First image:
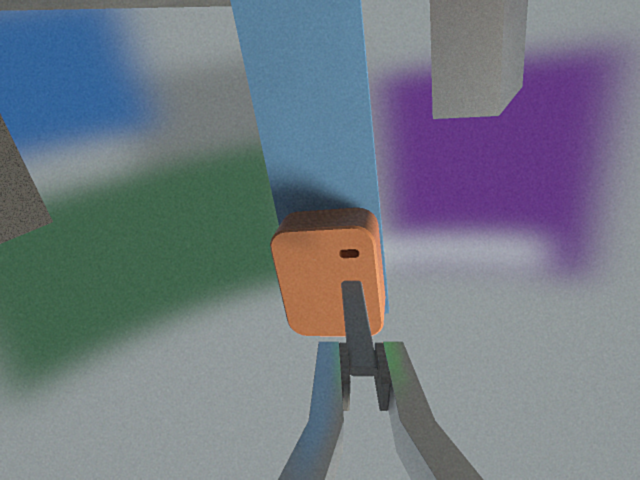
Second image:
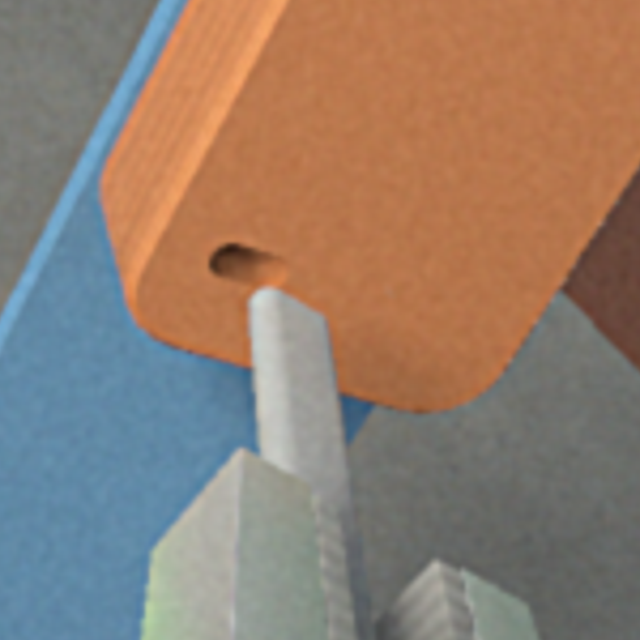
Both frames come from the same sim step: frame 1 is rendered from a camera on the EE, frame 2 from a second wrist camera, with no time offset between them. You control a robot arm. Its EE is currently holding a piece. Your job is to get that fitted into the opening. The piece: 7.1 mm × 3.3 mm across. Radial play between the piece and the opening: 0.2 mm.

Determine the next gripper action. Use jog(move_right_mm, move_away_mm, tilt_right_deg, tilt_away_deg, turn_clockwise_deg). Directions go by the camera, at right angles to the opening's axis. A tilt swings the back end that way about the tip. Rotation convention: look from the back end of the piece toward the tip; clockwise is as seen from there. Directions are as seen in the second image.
jog(-1.6, 4.4, 8, 7, -9)
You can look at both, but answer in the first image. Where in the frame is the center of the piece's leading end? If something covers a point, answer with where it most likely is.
[351, 284]
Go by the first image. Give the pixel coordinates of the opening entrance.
[349, 253]
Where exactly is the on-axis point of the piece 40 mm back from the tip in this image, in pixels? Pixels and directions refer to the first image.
[363, 371]
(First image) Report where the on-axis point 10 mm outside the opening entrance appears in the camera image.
[345, 268]
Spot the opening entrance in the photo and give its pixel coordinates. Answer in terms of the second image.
[249, 267]
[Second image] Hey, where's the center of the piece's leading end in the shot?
[288, 316]
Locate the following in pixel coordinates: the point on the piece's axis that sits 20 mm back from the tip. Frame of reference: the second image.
[307, 476]
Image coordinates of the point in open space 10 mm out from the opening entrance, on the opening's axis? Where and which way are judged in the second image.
[275, 336]
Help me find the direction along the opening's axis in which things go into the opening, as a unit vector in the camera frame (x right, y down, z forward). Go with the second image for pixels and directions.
[-0.18, -0.48, 0.86]
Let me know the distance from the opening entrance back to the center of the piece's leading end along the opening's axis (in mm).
13.5 mm
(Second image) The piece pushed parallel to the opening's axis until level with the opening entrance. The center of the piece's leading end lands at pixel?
[252, 222]
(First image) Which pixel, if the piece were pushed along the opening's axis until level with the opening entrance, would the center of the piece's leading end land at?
[355, 263]
